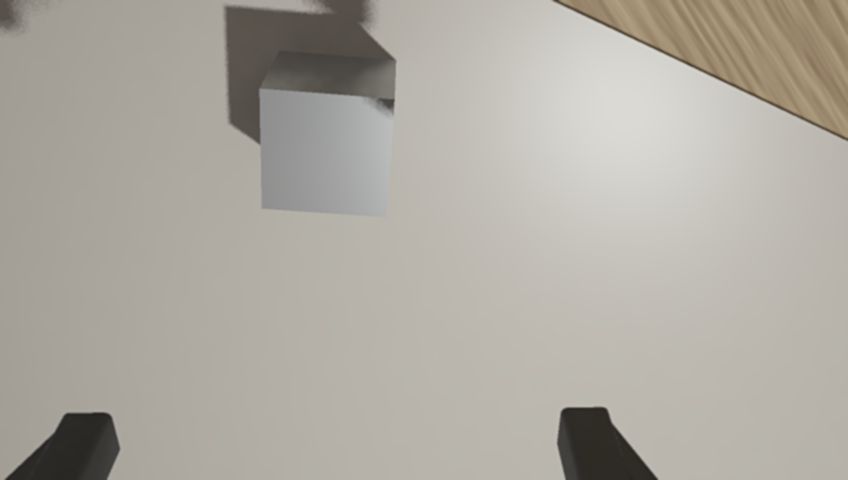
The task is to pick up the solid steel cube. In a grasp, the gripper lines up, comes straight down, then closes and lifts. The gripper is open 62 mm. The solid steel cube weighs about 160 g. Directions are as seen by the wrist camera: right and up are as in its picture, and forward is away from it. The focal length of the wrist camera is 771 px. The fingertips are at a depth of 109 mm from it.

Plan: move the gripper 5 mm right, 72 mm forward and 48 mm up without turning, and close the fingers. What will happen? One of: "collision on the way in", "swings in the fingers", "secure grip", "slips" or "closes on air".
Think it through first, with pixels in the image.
Open fingertips: [263, 150] and [528, 149]
Their height above the table: 9 mm
Way in: clear.
The fingers overlap it by 18 mm from their tips.
Width at the pads: 27 mm
Once gripped, the pads press on it about 10° from head-on.
Weight: about 160 g
Center of mass: [331, 131], 6 mm horizontally from the middle of where it's gripped
The pads can hold that.
Answer: secure grip

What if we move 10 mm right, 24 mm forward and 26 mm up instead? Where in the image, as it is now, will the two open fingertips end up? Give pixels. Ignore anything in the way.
[230, 242] and [590, 239]

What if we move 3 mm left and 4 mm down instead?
[97, 461] and [537, 456]

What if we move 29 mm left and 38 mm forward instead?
[41, 381] and [369, 377]

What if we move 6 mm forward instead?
[132, 421] and [551, 416]
